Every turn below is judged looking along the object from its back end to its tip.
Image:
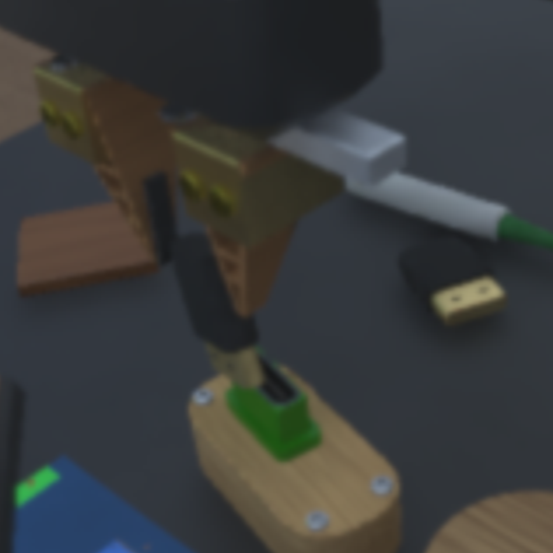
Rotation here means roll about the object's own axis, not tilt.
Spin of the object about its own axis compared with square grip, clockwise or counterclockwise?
clockwise
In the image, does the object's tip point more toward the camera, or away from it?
away
